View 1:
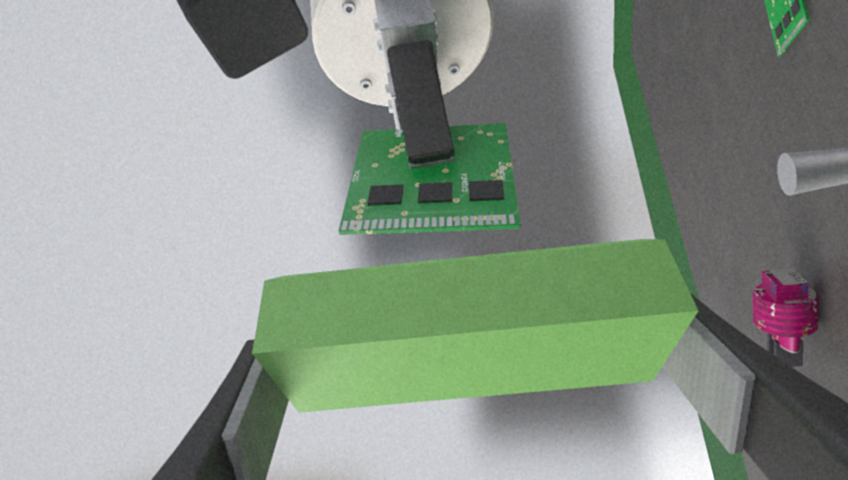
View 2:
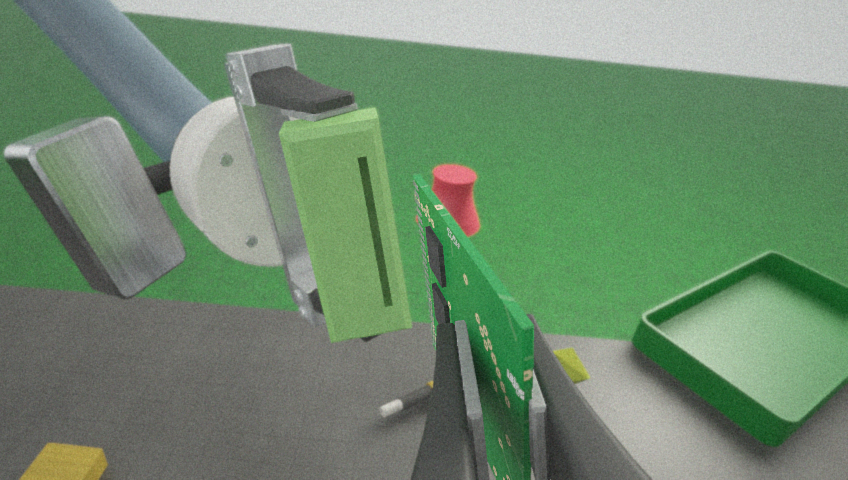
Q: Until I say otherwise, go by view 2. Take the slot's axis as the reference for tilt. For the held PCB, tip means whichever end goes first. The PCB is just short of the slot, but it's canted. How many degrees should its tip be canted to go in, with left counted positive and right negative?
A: -8°
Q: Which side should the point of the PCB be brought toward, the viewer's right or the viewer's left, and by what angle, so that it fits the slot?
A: The viewer's right, 8°
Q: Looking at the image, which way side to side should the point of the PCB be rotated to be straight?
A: Right
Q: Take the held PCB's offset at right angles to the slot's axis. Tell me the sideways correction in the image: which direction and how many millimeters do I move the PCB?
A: Left, 10.9 mm
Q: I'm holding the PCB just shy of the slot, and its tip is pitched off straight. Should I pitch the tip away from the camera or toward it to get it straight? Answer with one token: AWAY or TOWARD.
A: AWAY
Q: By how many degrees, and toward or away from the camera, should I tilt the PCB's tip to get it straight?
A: 6 degrees, away from the camera.
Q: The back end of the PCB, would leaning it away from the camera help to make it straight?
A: No
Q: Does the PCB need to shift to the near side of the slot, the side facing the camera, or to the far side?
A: far
